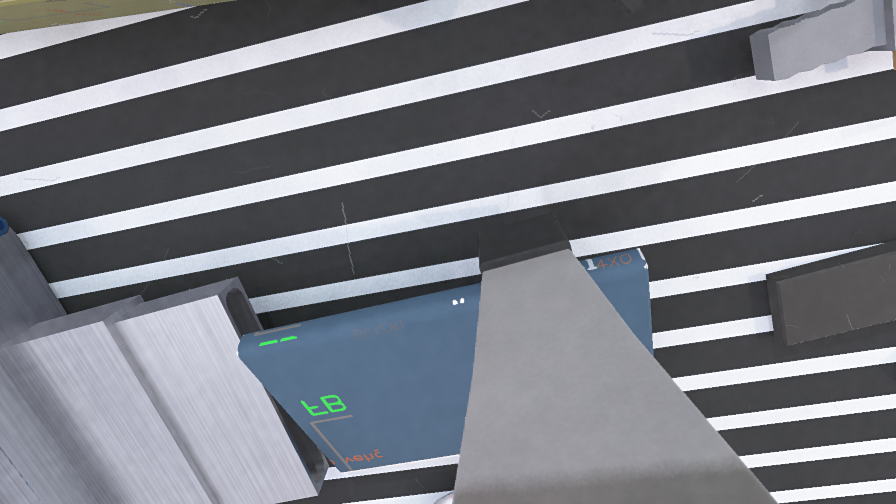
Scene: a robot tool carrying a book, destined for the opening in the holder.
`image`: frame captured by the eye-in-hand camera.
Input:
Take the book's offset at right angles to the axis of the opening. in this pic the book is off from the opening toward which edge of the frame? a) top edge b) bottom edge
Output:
b
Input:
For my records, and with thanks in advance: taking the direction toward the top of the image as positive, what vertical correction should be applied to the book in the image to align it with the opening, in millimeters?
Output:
+7.2 mm
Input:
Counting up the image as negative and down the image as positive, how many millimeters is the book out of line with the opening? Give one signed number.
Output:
+7.2 mm
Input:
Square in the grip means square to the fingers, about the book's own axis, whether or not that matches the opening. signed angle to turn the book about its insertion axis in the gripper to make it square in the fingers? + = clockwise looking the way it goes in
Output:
+19°
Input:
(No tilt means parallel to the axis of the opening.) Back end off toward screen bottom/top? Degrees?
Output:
Toward screen bottom, 2°
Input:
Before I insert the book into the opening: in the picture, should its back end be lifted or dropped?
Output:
Lifted
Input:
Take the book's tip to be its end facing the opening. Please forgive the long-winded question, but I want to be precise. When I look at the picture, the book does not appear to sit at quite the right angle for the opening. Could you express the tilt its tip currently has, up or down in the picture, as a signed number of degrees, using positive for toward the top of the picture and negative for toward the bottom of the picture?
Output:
+2°
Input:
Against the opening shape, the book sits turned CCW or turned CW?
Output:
CCW
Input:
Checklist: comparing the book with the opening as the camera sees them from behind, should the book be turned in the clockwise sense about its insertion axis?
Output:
Yes
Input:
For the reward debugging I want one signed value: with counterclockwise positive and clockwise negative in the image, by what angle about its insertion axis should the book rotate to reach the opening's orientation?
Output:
-19°
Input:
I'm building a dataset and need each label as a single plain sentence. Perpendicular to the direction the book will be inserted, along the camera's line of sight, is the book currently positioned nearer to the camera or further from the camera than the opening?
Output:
It is positioned further from the camera.
